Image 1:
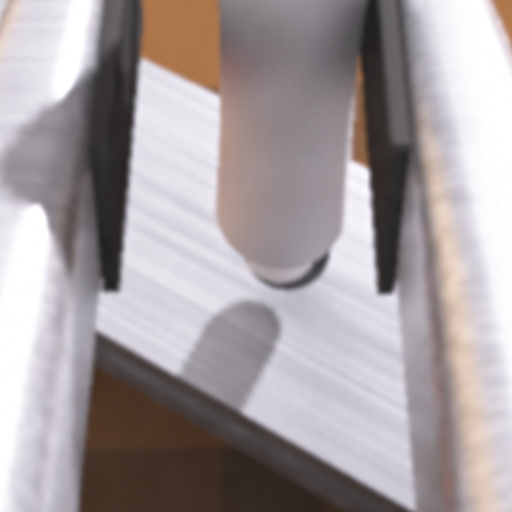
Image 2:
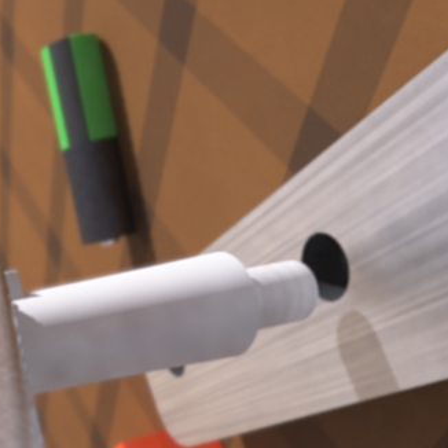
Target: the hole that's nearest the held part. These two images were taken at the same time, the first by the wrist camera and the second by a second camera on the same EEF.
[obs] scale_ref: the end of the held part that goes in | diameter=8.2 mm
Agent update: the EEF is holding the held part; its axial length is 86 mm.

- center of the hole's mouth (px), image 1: (288, 250)
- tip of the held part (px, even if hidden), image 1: (279, 249)
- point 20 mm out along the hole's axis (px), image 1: (272, 172)
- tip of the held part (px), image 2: (296, 290)
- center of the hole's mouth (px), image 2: (324, 267)
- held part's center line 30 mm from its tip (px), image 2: (97, 330)
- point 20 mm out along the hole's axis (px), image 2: (193, 301)
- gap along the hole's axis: 5.7 mm
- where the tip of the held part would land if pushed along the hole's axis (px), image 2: (333, 281)
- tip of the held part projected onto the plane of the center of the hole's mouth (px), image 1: (283, 269)

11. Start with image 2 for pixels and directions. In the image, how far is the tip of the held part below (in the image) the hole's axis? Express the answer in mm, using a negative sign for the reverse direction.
2.1

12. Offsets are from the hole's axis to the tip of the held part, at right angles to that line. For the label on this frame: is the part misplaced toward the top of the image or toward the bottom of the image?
Bottom

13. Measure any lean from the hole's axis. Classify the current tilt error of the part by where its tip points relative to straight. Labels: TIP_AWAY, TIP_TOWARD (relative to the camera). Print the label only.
TIP_AWAY

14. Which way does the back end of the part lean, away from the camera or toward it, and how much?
Toward the camera, 5 degrees.

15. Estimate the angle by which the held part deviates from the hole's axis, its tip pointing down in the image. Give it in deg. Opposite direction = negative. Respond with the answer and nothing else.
3

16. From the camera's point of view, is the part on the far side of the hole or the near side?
The near side

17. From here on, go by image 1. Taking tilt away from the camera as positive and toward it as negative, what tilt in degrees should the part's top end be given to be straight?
+2°

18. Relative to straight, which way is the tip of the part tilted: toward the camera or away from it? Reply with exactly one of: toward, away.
away
